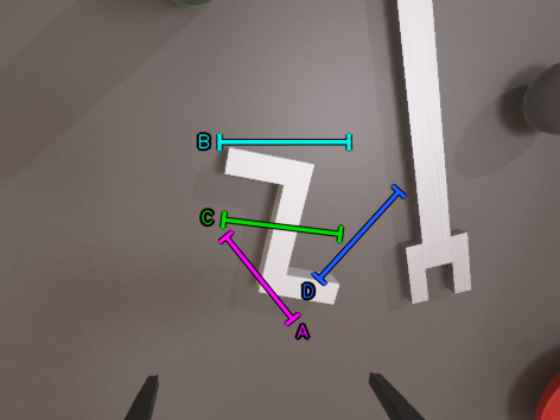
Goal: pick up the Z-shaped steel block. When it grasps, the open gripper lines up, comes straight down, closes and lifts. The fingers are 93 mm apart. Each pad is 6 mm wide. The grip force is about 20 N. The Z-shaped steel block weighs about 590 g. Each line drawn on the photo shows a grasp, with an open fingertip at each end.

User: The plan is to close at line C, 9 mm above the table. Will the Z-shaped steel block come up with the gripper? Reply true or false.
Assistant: true
